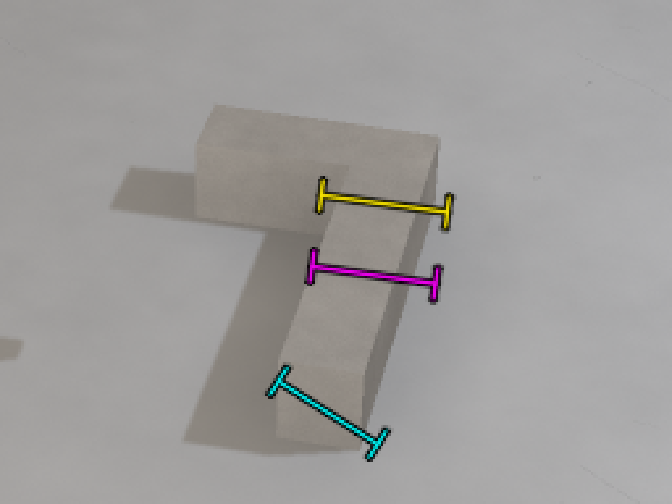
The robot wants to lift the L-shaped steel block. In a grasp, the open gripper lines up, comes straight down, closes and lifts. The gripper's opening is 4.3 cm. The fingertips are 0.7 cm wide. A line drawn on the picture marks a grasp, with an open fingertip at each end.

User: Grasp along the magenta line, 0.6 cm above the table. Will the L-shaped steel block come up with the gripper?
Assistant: Yes
